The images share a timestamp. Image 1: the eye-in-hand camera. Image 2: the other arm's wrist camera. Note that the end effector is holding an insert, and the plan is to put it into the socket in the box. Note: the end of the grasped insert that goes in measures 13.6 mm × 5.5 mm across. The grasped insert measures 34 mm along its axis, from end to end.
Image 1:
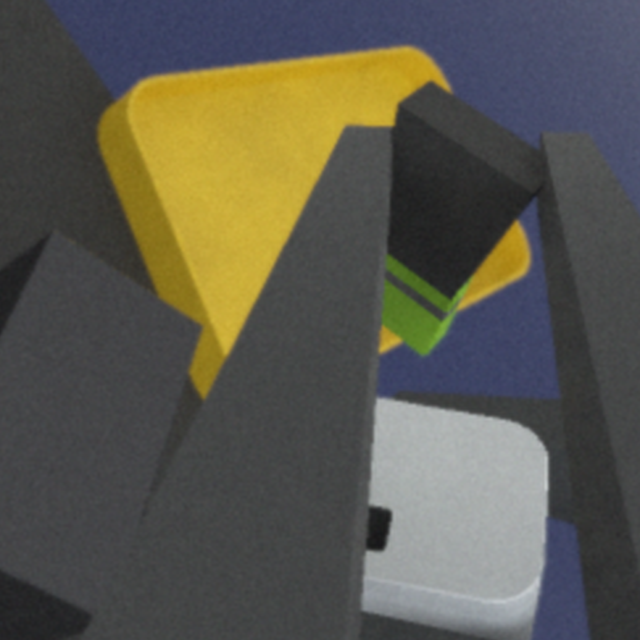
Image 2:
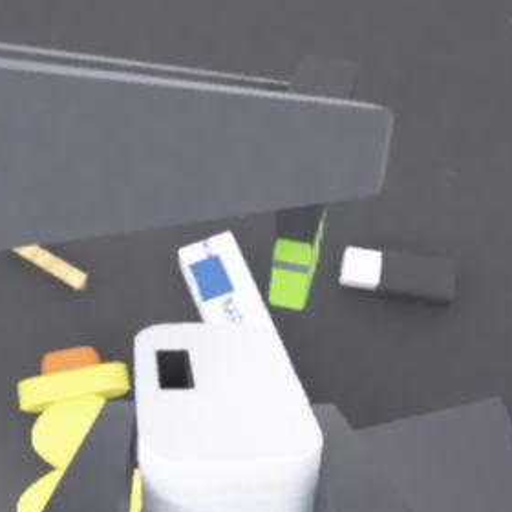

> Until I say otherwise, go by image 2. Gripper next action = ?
Swing the insert's rear end 16° away from the viewer, pivoting on its tip. Turn it 22° anticlockwise, as seen from its rear end. Move the insert 19 mm to the left. Then guide it straight in.
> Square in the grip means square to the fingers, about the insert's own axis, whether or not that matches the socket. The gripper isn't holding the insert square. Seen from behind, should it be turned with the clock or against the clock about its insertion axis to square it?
It should be turned against the clock.
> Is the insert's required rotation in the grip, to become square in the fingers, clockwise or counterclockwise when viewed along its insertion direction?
Counterclockwise
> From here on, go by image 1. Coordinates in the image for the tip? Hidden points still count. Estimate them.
(394, 316)
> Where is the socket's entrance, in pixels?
(334, 520)
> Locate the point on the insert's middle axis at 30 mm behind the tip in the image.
(469, 155)
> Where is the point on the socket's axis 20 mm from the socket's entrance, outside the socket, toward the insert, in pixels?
(338, 409)
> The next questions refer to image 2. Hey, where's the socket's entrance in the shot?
(174, 368)
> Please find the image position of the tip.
(293, 282)
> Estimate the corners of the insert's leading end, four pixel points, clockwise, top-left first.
(285, 256), (315, 262), (302, 310), (269, 303)
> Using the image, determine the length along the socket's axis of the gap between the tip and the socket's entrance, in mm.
18 mm
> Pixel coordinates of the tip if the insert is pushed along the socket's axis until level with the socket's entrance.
(285, 375)
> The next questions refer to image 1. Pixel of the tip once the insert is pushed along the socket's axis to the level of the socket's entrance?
(388, 408)
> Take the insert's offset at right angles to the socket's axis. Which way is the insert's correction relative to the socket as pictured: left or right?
Left
